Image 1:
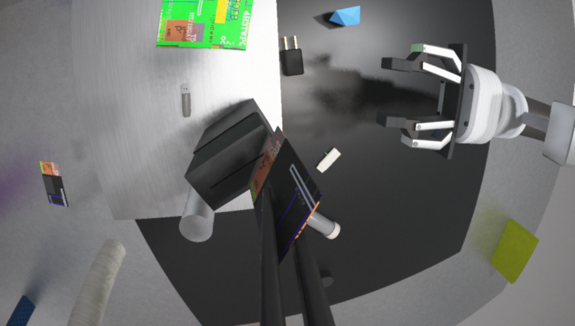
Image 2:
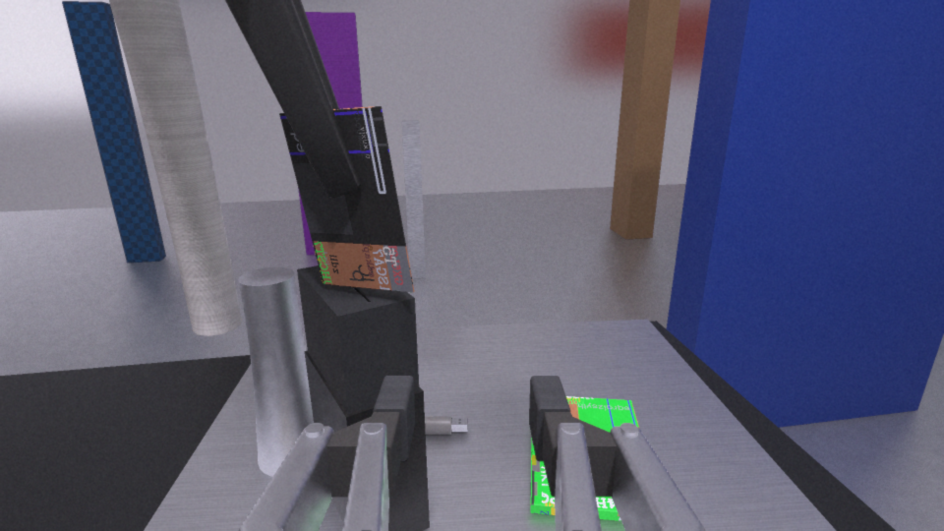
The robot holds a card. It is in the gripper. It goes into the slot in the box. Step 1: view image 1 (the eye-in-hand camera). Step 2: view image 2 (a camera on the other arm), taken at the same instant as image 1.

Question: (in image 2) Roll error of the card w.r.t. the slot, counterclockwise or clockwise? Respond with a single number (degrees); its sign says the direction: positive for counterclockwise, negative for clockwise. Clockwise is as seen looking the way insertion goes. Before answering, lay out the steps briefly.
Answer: Across its tip, its midline runs from [325, 283] to [411, 292]
Matched to the slot, that would run from [349, 272] to [387, 305]
So it's rolled about 35° counterclockwise
Final answer: 35
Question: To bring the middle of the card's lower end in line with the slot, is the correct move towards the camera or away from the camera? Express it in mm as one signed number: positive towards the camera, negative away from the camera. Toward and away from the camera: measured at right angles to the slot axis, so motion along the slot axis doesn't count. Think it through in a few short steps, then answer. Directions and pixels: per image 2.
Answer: Image 2: tip at [366, 287], slot at [351, 283]
Image 1: tip at [262, 157], slot at [238, 170]
Let g be the gap along the axis, d the offset away from image 2's camera, and s the offset to the right in image 2
s ≈ 7.5 mm
In image 2 it looks -2.6 mm out along the axis: 0.93 g + 0.36 d - 0.01 s = -2.6
In image 1 it looks 18.5 mm across the axis (right is positive): -0.96 d - 0.29 s = 18.5
Solving: g = 5.6 mm, d = -21.5 mm
Final answer: -21.5
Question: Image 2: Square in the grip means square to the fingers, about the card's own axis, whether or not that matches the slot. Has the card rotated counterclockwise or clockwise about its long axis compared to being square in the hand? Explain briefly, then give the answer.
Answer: Across its tip, its midline runs from [325, 283] to [411, 292]
Square in the fingers, that would run from [315, 294] to [418, 280]
So it's rolled about 27° clockwise
Final answer: Clockwise
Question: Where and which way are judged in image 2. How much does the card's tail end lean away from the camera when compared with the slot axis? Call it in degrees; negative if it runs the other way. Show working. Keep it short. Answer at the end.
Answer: If it were straight, the card would be seen about 68° from end-on
It's seen about 66° from end-on
Its tail end leans 68 - 66 = 2° towards the camera, so its tip points away from the camera
Final answer: -2
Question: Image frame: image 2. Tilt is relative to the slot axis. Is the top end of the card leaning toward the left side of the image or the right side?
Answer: Left side
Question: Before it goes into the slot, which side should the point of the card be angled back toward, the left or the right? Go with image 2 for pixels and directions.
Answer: It should be angled back toward the left.
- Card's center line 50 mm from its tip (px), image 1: [277, 196]
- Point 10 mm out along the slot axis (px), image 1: [237, 176]
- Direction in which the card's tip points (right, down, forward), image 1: [-0.25, -0.47, 0.85]
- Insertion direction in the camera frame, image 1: [-0.18, -0.38, 0.91]
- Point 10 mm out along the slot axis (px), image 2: [349, 266]
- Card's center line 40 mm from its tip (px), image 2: [350, 211]
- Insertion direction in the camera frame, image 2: [0.01, 0.94, 0.34]
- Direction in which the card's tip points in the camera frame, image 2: [0.11, 0.91, 0.40]
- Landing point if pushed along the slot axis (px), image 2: [367, 298]
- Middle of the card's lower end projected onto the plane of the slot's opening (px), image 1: [262, 154]
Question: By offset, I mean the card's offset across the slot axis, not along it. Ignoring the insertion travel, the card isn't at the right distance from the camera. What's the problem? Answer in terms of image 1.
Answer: It's too close to the camera.
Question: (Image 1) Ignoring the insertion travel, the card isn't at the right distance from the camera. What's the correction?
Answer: Move it farther from the camera.
